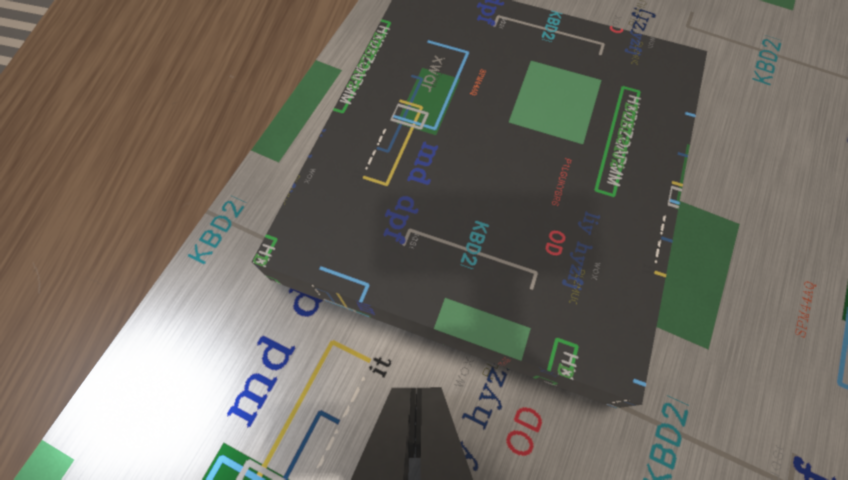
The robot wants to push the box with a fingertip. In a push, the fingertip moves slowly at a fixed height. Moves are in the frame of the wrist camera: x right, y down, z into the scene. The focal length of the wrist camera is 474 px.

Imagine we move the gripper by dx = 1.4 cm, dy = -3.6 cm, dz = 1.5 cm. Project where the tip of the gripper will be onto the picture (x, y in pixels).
(455, 280)

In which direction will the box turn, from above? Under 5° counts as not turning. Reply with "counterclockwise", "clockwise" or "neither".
neither
